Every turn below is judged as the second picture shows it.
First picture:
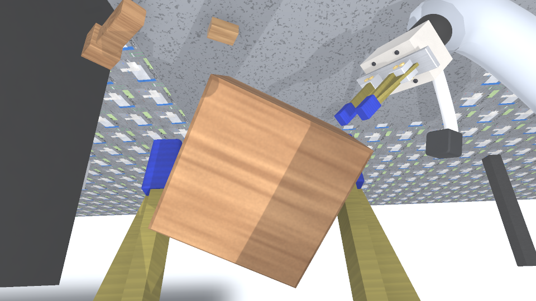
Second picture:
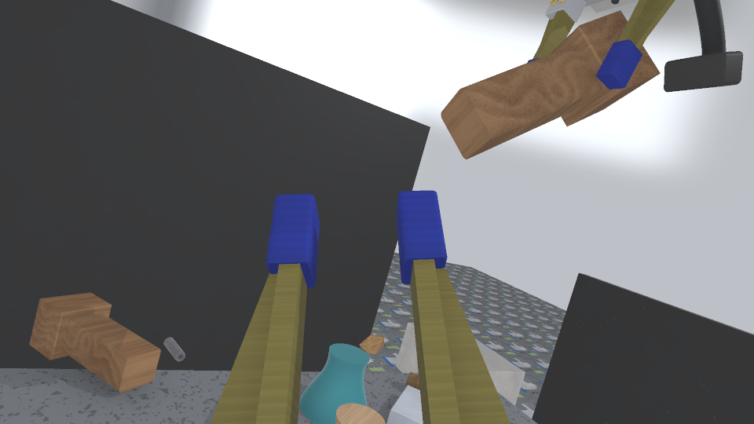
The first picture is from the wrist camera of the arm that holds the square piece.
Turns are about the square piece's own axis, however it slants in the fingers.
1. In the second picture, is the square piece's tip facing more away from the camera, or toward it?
toward
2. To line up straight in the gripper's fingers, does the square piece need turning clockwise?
yes
